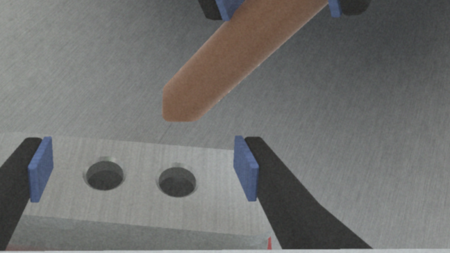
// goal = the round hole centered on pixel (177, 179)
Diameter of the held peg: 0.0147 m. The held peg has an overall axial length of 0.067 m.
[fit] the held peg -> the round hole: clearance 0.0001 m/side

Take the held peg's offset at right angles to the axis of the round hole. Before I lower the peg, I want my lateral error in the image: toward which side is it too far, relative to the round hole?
The left.

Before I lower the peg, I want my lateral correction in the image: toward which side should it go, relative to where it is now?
The right.

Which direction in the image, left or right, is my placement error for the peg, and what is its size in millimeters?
Left, 5.2 mm

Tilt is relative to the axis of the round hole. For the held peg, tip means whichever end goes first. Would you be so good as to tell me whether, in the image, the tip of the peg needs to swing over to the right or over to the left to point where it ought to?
It needs to swing 29.9° over to the right.

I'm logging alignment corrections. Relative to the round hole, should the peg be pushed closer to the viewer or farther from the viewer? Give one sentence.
It should be pushed farther from the viewer.

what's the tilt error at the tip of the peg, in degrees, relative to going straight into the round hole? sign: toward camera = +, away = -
-5.0°

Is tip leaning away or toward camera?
away

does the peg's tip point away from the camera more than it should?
yes
